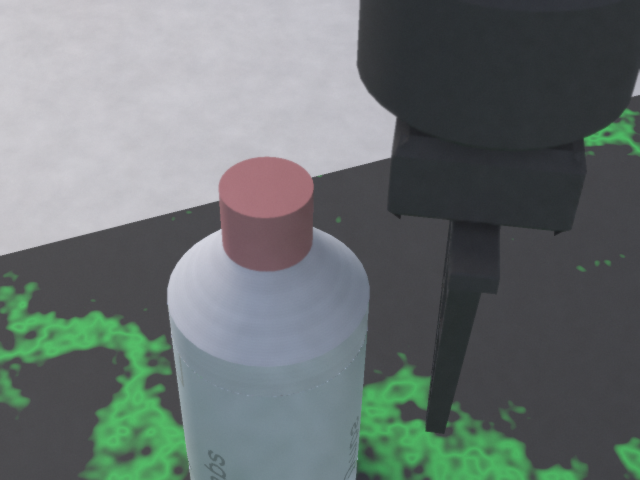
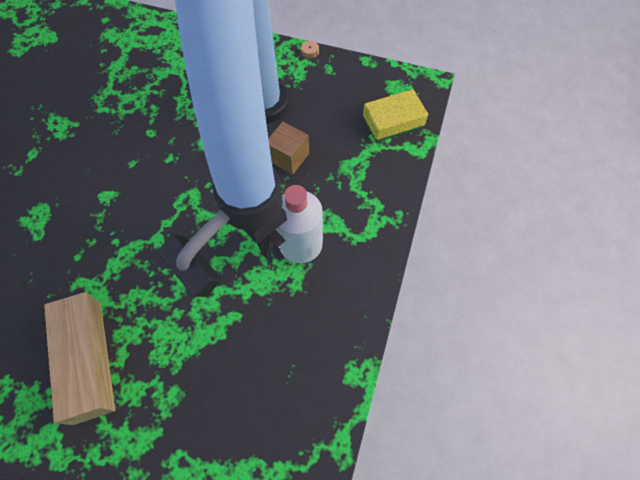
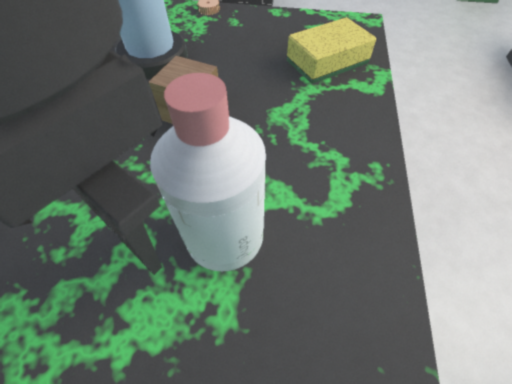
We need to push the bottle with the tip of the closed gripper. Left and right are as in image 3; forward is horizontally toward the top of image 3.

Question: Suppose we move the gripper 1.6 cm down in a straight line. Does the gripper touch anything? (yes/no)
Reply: no
